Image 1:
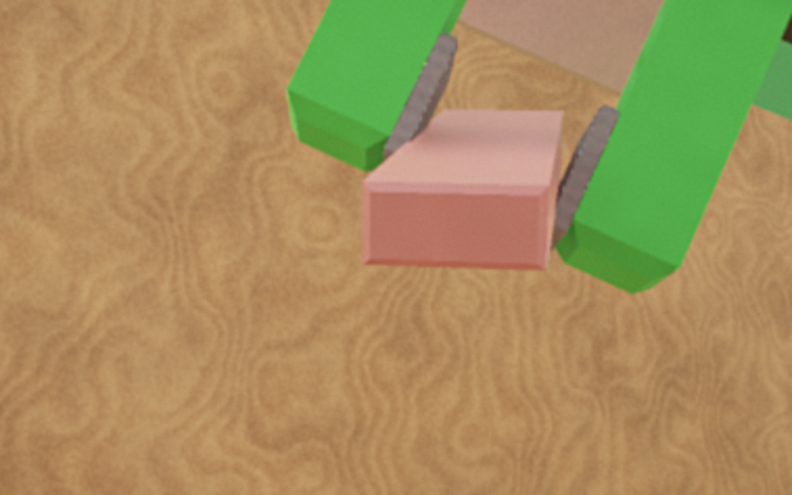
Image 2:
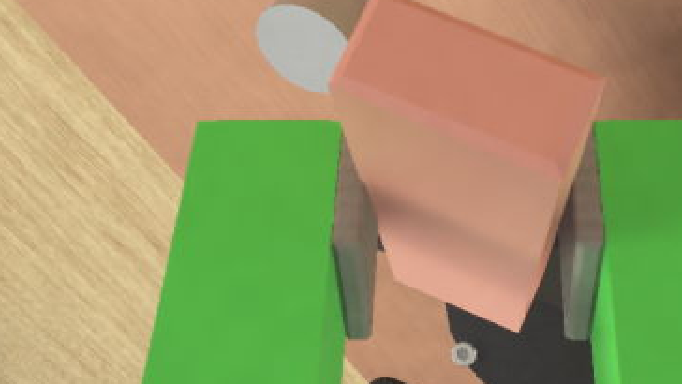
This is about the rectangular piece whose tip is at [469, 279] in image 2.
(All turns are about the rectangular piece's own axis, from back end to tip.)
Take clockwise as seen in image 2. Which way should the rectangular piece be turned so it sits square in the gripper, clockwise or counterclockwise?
Counterclockwise
